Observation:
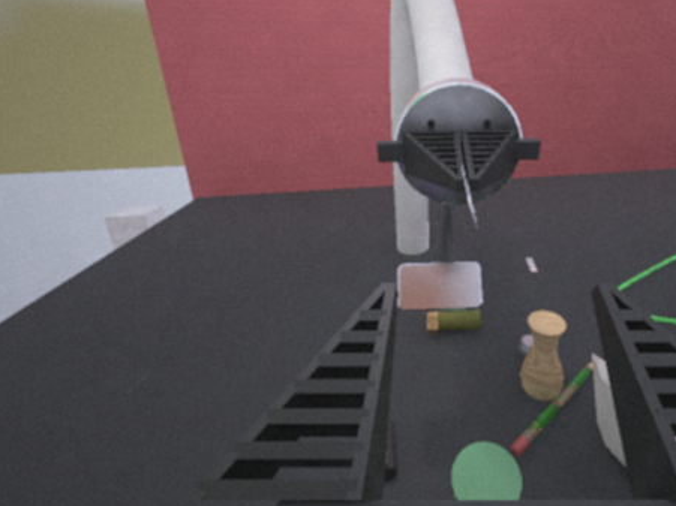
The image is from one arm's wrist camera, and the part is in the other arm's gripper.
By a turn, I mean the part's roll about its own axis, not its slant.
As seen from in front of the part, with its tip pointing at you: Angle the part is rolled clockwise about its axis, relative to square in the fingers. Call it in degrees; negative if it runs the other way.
-17
